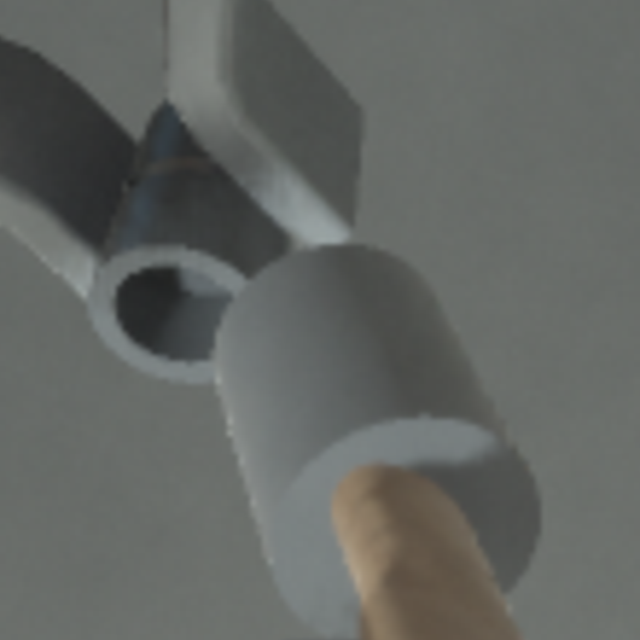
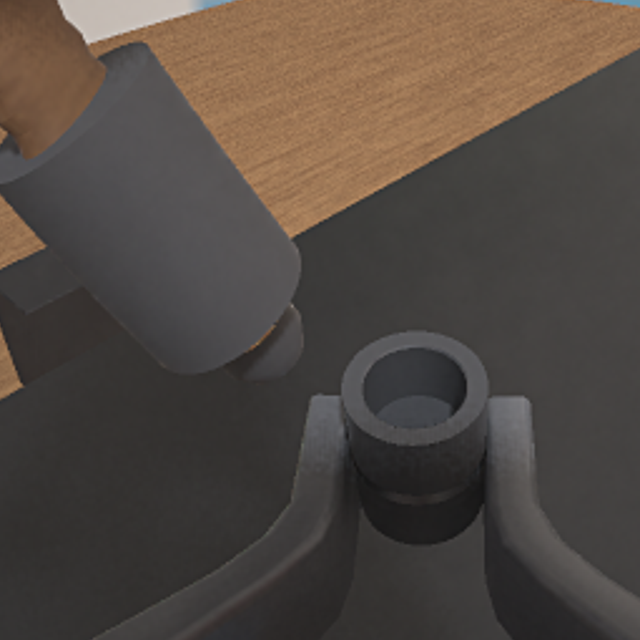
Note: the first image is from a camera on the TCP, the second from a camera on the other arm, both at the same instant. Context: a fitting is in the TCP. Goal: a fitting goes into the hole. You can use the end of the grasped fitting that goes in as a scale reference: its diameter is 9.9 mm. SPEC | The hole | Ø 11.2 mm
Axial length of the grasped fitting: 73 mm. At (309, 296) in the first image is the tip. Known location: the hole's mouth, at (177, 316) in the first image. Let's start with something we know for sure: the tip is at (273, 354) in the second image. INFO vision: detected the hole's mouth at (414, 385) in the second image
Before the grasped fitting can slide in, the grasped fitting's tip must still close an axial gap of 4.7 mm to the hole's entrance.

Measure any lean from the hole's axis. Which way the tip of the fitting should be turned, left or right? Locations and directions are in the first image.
It should be turned to the right.
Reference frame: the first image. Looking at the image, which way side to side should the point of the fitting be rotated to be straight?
Right
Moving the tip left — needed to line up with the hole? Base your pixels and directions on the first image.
Yes
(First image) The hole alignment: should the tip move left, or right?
Left
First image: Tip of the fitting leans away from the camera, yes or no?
Yes
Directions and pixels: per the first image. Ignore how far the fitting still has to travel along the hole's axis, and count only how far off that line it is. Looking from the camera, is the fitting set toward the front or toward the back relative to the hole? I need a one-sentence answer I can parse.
It is set toward the front.
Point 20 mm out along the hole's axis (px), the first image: (128, 492)
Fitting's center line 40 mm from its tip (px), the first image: (430, 593)
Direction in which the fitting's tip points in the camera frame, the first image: [-0.33, -0.40, 0.86]
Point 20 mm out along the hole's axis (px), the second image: (406, 245)
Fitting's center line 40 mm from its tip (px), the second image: (22, 52)
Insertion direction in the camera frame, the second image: [0.00, 0.81, 0.59]
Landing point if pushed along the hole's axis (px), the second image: (280, 382)
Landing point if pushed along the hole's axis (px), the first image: (318, 257)
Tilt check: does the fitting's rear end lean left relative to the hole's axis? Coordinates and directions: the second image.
Yes
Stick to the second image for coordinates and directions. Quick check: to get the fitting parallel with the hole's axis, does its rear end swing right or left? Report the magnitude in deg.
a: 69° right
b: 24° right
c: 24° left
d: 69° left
b
